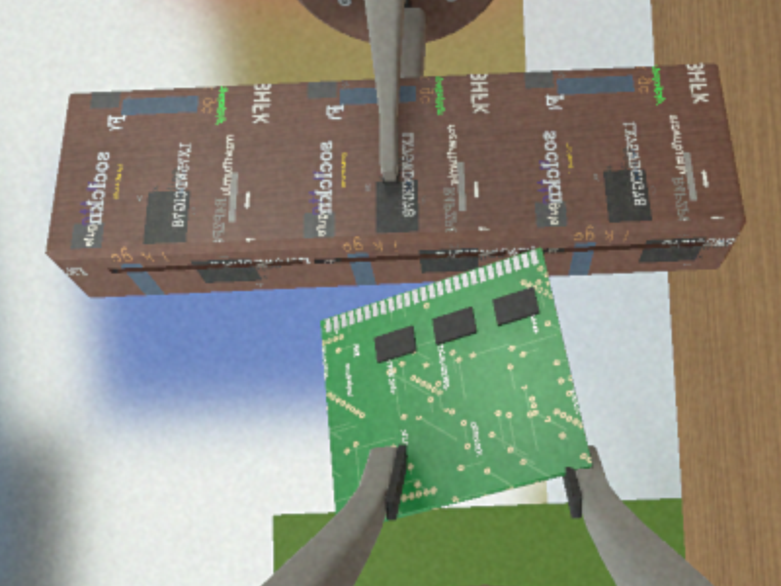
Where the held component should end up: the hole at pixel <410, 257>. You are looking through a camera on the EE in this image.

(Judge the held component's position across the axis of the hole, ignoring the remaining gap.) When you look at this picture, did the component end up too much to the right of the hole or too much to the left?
right

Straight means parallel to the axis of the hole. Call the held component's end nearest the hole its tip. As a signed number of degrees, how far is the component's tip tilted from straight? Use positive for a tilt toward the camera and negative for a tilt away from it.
-7°

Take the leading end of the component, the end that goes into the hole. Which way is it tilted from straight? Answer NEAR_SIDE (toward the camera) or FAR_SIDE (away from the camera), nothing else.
FAR_SIDE

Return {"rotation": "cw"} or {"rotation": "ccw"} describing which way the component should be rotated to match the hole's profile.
{"rotation": "cw"}

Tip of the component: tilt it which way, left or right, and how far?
6° to the right

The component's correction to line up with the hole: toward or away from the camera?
Away

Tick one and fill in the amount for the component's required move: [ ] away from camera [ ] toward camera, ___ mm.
Away from camera, 34 mm

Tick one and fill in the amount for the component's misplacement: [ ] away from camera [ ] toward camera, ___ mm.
Toward camera, 34 mm

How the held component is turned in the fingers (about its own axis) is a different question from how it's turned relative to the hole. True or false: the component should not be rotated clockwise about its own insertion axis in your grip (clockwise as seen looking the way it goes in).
False
